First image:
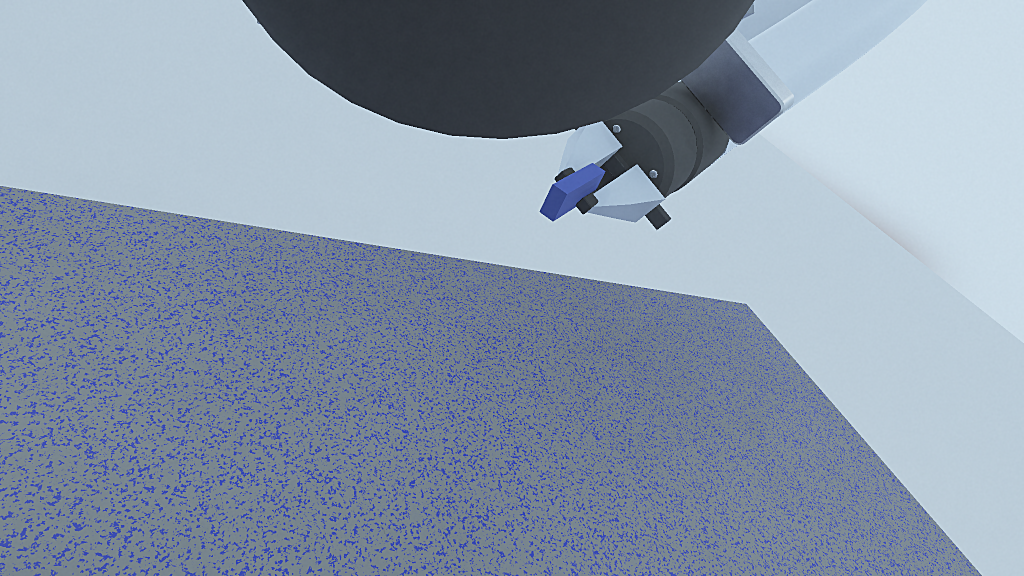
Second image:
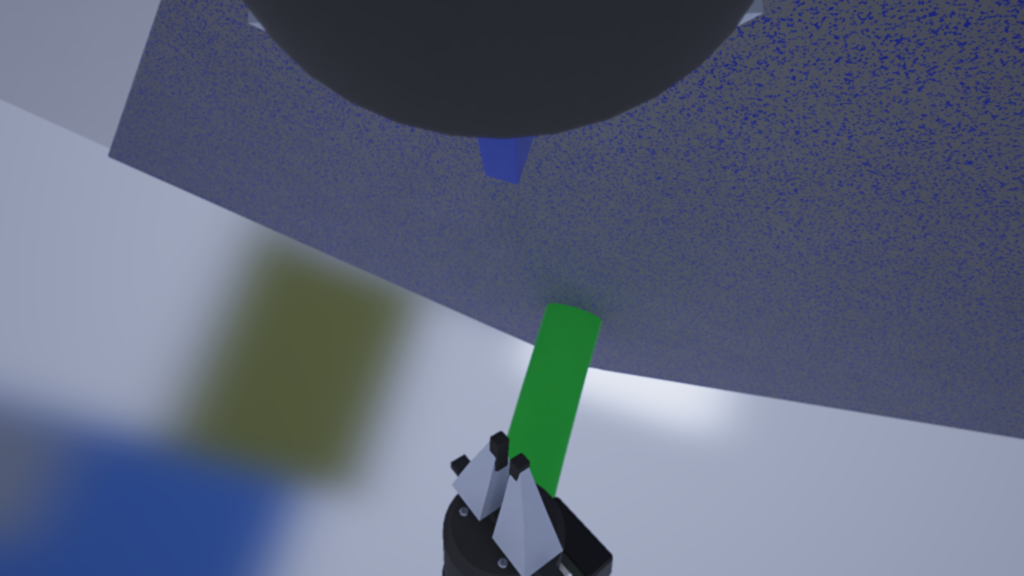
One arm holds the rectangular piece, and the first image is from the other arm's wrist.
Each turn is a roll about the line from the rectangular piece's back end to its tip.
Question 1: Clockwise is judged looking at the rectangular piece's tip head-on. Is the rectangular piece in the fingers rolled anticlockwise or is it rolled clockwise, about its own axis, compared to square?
anticlockwise

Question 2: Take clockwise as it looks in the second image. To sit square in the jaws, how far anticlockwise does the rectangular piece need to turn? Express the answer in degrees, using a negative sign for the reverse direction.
18

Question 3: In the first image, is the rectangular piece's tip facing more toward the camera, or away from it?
toward
